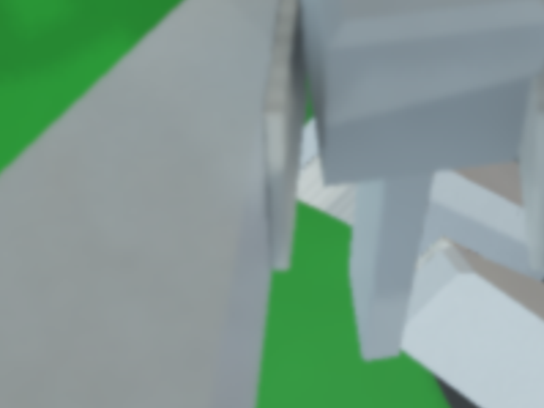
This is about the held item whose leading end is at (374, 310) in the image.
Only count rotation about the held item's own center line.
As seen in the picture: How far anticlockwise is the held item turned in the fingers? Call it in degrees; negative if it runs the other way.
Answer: 10
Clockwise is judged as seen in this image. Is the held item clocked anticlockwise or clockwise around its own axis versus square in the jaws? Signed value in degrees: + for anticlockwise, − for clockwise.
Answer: 10
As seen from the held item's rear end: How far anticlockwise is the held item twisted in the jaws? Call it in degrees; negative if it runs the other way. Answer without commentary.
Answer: 10
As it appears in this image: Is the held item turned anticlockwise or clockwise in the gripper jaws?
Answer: Anticlockwise
